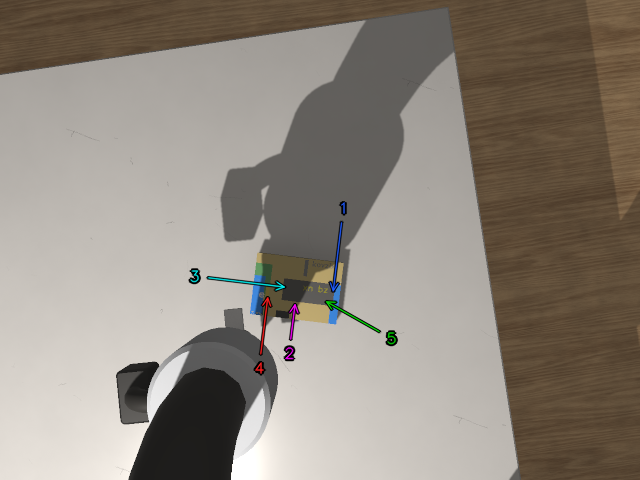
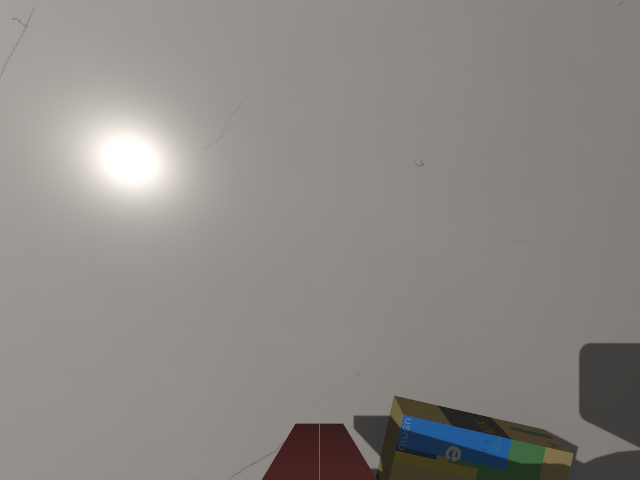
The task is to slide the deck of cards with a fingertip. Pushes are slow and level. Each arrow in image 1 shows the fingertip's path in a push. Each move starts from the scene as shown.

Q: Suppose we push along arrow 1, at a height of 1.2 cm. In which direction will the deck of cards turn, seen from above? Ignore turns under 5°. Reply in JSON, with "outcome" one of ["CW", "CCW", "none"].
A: {"outcome": "CW"}

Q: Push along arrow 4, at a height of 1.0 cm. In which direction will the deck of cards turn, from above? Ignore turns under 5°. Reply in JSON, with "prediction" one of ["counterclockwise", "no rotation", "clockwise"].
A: {"prediction": "clockwise"}

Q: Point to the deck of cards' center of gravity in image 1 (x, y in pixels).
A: [297, 287]
